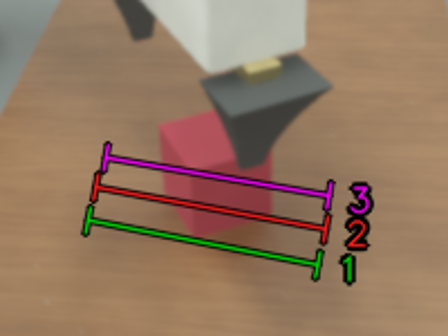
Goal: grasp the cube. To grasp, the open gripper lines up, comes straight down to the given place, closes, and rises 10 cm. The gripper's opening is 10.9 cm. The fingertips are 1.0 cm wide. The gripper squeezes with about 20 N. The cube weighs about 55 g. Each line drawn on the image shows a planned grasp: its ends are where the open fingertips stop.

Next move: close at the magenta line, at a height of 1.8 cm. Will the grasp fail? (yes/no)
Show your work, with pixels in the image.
Open fingertips: (105, 157) and (328, 195)
Way in: clear.
The fingers overlap it by 2.2 cm from their tips.
Width at the pads: 5.4 cm
Once gripped, the pads press on it head-on.
Weight: about 55 g
Center of mass: (215, 170), 0.2 cm horizontally from the middle of where it's gripped
The pads can hold that.
Answer: no
